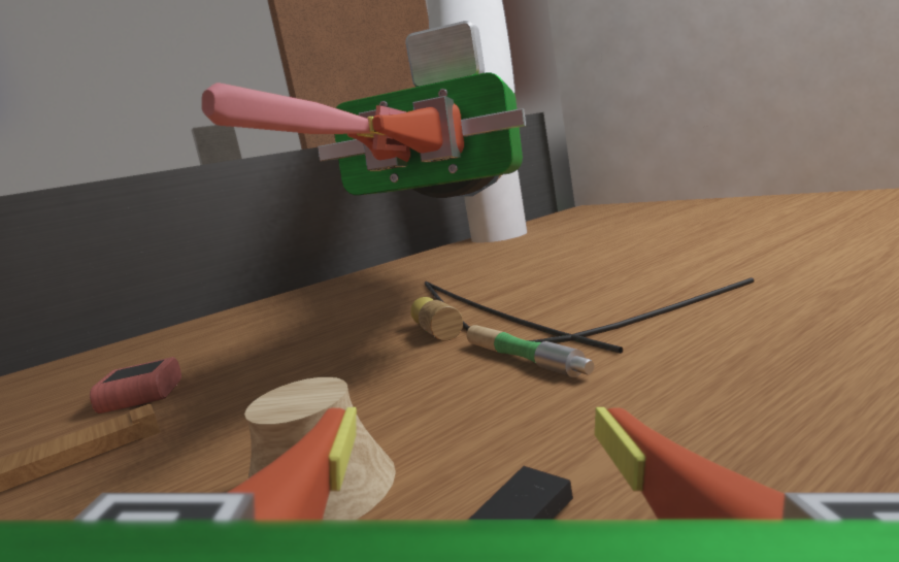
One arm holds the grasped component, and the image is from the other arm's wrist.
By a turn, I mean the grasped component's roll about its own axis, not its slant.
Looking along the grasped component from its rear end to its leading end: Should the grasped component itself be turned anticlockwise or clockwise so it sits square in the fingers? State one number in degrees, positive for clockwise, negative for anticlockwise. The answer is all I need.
16
